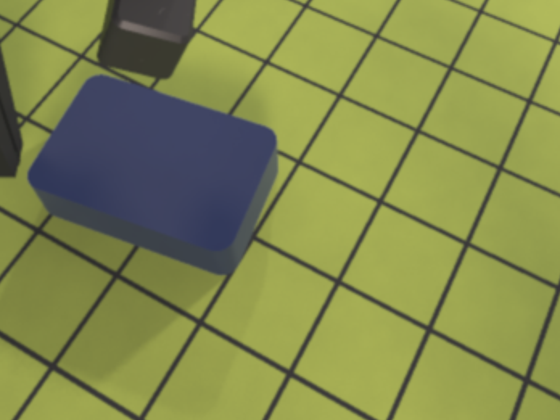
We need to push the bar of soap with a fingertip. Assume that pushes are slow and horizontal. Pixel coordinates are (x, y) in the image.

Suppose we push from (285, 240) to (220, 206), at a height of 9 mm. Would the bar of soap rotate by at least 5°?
No.
